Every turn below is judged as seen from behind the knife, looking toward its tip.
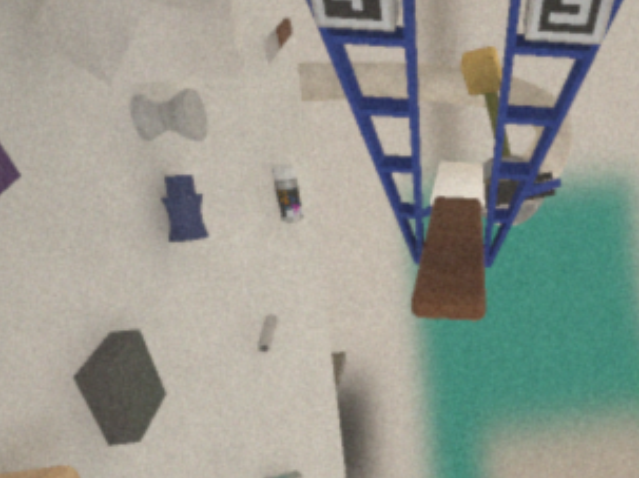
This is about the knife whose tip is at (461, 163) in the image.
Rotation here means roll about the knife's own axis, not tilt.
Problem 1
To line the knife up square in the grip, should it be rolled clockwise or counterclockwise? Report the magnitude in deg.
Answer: 0°
